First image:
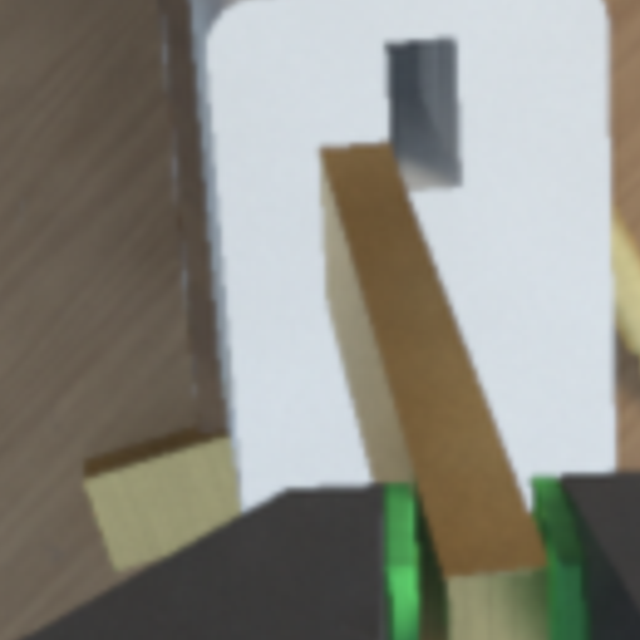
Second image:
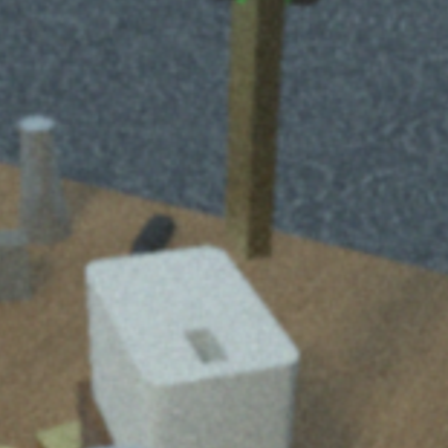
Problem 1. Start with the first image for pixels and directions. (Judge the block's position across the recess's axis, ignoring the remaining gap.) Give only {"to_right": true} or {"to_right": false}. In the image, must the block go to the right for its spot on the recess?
{"to_right": true}
